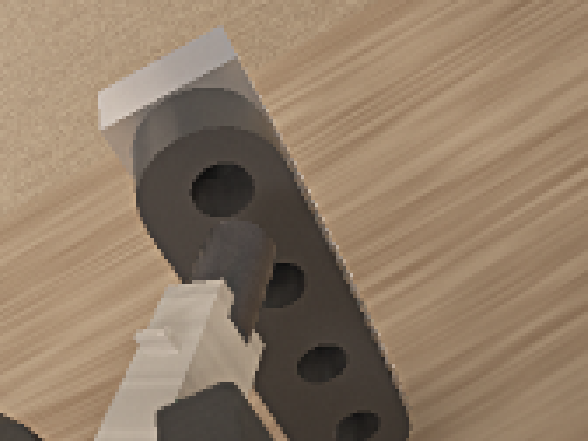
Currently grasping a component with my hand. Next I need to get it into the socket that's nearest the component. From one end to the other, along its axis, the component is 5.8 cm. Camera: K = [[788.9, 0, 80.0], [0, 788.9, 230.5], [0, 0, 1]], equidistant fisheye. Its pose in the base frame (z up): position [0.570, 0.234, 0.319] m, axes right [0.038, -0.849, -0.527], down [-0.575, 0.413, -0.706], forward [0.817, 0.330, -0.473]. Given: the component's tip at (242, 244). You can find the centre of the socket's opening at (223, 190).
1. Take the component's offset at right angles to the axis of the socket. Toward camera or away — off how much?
3.0 mm toward the camera.
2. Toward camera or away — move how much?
3.0 mm away from the camera.
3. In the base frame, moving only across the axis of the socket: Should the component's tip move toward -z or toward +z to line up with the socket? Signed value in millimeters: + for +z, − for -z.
-2.8
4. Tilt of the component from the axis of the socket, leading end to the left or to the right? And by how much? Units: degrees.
right, 26°
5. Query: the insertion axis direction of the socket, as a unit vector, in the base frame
[1.00, 0.04, 0.00]
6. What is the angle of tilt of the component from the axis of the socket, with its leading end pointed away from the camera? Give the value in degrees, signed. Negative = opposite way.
-6
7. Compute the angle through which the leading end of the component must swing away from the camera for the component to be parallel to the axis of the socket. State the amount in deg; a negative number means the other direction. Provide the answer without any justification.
6
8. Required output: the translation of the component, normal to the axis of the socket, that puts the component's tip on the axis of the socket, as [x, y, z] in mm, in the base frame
[0.0, 1.1, -2.8]
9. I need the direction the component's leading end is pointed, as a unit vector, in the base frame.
[0.91, -0.41, 0.00]
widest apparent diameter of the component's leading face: 69 px
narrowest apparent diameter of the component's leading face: 46 px
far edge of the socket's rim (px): (230, 216)
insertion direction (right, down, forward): [0.00, -0.56, 0.83]
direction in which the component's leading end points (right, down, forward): [0.39, -0.69, 0.61]
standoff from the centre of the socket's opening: 19.5 mm
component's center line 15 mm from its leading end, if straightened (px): (262, 314)
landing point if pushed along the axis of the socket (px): (221, 174)
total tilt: 27°
